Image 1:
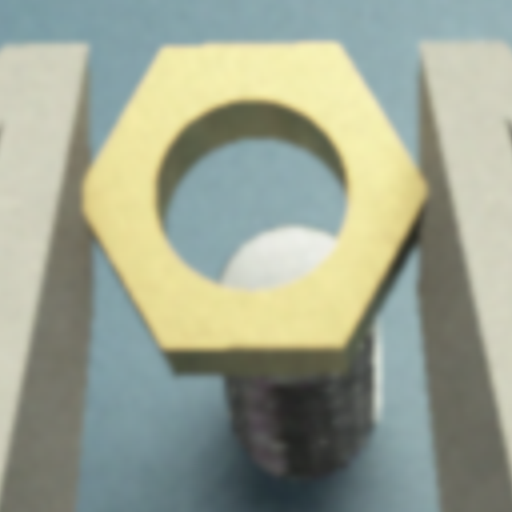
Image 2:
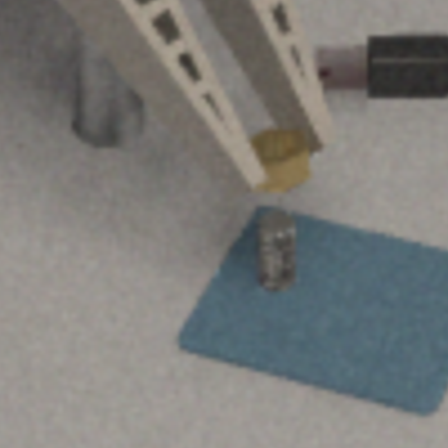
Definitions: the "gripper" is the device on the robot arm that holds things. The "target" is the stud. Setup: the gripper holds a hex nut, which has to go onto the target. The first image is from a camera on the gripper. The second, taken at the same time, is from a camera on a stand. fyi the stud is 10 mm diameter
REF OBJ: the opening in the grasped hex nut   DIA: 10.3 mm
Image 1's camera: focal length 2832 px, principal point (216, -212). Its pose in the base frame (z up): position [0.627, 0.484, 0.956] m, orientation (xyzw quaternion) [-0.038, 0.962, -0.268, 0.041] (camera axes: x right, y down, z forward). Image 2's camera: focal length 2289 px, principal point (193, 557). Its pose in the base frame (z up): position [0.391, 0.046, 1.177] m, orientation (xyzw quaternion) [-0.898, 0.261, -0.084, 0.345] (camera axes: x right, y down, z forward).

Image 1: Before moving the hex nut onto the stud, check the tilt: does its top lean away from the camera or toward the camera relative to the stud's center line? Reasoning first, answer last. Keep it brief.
If it were straight, the hex nut would be seen about 23° from end-on
It's seen about 13° from end-on
Its top leans 23 - 13 = 10° toward the camera, so its bottom points away from the camera
=> Toward
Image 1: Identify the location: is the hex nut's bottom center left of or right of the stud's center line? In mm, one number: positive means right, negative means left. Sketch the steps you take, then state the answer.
Bottom at (259, 230), stud at (294, 299)
Gap along the axis ≈ 13.8 mm
Pushed straight on, it lands at (269, 320)
Its miss has a component of 26.7 px left
Scale that way ≈ 16.85 px/mm
Offset = 26.7 / 16.85 = 1.6 mm
=> -1.6
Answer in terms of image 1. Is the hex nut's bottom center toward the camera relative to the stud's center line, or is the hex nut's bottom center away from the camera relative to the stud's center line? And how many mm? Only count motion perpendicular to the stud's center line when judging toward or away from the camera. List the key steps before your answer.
Image 1: bottom at (259, 230), stud at (294, 299)
Image 2: bottom at (277, 175), stud at (275, 222)
Let g be the gap along the axis, d the offset away from image 1's camera, and s the offset to the right in image 1
s ≈ -1.6 mm
In image 1 it looks 3.9 mm out along the axis: 0.36 g + 0.93 d + 0.01 s = 3.9
In image 2 it looks 11.8 mm out along the axis: 0.76 g - 0.47 d - 0.44 s = 11.8
Solving: g = 13.9 mm, d = -1.2 mm
=> Toward, 1.2 mm
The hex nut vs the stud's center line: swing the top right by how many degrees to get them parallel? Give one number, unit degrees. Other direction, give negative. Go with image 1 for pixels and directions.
1
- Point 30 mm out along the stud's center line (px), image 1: (273, 82)
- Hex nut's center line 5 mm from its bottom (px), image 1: (254, 209)
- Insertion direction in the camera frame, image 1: [0.06, 0.52, 0.85]
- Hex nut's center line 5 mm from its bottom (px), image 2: (275, 157)
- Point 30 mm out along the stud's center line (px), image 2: (275, 128)
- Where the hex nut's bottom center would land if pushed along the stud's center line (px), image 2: (277, 217)
